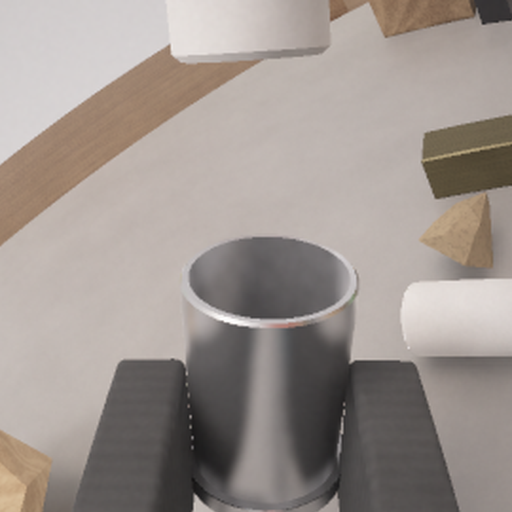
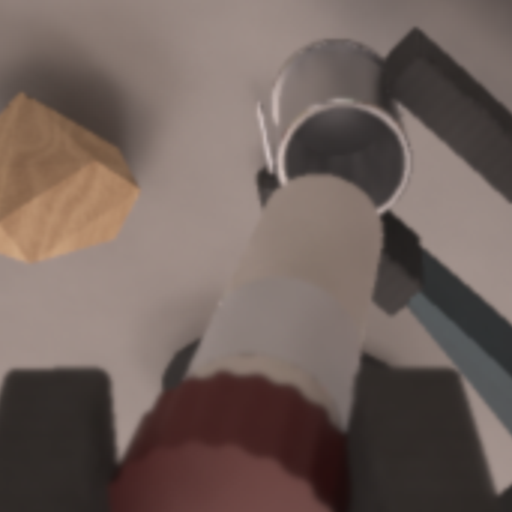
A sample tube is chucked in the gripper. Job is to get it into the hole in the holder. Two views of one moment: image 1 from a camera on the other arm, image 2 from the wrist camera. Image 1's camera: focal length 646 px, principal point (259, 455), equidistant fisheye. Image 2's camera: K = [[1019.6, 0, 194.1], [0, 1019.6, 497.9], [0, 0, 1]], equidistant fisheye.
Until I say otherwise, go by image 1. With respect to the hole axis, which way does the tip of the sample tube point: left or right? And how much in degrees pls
right, 4°
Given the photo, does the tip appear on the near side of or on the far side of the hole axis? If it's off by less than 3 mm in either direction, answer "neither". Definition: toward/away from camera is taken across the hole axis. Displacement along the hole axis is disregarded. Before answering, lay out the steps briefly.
Image 1: tip at (251, 55), hole at (269, 273)
Image 2: tip at (322, 229), hole at (344, 163)
Let g be the gap along the axis, d the offset away from image 1's camera, and s the offset to the right in image 1
s ≈ -2.6 mm
In image 1 it looks 26.3 mm out along the axis: 0.86 g + 0.51 d + 0.01 s = 26.3
In image 2 it looks 9.5 mm out along the axis: 0.37 g - 0.68 d - 0.63 s = 9.5
Solving: g = 28.3 mm, d = 3.9 mm
=> far side
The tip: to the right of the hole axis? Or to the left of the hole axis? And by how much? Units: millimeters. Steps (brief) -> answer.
Tip at (251, 55), hole at (269, 273)
Gap along the axis ≈ 28.4 mm
Pushed straight in, it lands at (250, 259)
Its miss has a component of 19.2 px left
Scale that way ≈ 7.45 px/mm
Offset = 19.2 / 7.45 = 2.6 mm
=> left, 2.6 mm
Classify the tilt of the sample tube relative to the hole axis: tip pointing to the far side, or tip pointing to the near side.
near side
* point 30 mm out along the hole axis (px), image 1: (274, 48)
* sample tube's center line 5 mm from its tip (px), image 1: (248, 14)
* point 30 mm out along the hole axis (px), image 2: (352, 236)
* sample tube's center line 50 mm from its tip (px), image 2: (262, 410)
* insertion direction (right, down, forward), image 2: [0.09, -0.64, 0.76]
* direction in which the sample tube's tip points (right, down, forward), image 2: [0.23, -0.61, 0.75]
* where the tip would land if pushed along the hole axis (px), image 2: (318, 161)
